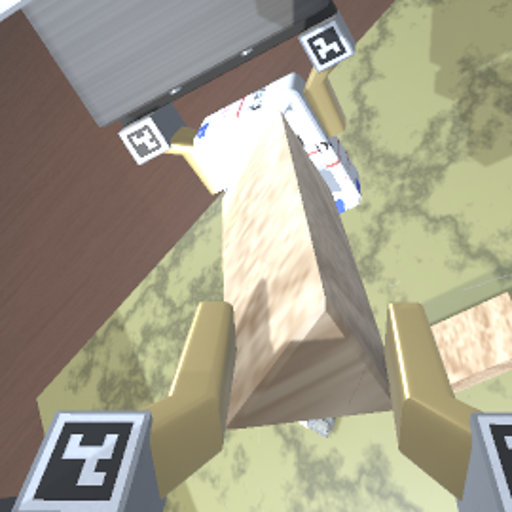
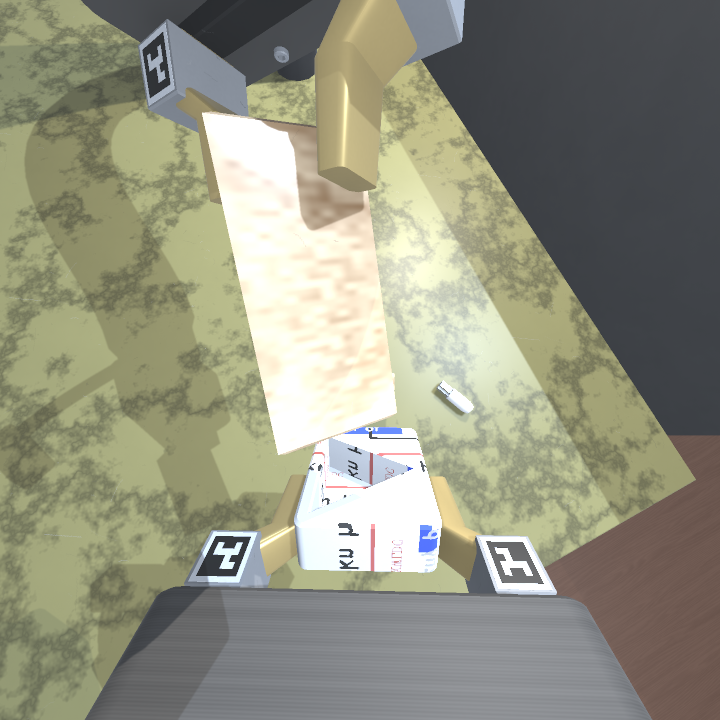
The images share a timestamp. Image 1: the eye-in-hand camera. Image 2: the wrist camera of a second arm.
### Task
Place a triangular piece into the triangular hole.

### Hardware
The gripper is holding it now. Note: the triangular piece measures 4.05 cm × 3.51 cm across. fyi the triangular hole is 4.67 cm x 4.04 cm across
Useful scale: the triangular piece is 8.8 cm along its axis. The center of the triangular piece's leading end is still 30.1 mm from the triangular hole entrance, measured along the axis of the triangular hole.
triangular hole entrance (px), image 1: (290, 164)
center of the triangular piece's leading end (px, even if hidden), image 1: (278, 166)
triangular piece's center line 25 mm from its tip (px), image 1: (286, 207)
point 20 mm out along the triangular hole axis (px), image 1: (286, 190)
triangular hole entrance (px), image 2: (351, 465)
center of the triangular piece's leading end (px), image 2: (330, 424)
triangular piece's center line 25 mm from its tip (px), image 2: (318, 354)
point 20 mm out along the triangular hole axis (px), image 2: (351, 425)
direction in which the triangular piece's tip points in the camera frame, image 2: [0.15, 0.97, 0.19]
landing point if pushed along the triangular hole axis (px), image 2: (333, 492)
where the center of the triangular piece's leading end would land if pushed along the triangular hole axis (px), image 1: (284, 129)
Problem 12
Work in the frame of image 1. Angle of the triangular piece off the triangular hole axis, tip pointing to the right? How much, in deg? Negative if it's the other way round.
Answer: -11
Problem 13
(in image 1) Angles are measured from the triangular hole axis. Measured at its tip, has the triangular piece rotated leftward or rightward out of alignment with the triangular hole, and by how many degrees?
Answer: Leftward, 11°
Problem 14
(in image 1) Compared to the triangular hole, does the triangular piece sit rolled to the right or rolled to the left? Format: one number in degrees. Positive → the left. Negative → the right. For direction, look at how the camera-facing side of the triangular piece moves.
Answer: -1
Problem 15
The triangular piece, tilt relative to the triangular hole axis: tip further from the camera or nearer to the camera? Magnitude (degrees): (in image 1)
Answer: nearer, 1 degree
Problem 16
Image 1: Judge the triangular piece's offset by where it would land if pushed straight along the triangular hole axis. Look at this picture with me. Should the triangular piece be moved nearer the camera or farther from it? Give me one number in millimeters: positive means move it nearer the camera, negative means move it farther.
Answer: -16 mm
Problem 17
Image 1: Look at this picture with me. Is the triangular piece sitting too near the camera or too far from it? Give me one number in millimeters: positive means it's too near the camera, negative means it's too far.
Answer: +16 mm
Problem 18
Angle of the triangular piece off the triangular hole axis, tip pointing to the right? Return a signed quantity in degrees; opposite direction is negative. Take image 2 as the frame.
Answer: 8
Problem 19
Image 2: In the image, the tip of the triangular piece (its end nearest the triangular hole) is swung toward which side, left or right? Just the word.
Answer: right
